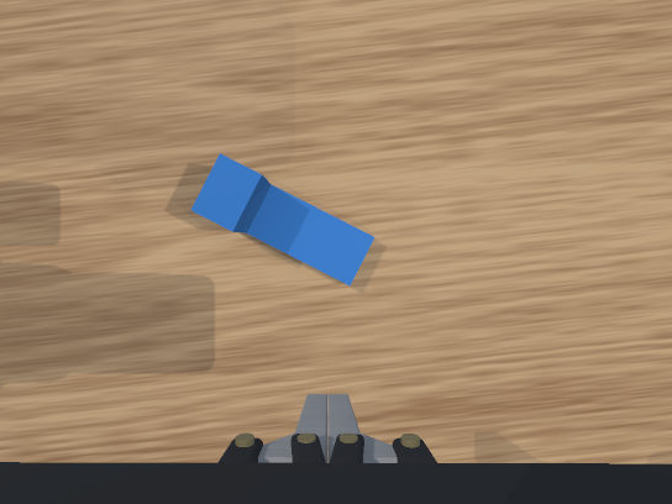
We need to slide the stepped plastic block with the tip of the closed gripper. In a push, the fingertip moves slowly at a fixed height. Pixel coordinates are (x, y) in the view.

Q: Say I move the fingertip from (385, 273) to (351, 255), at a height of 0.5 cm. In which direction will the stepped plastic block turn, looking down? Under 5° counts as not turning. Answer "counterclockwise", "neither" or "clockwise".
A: neither
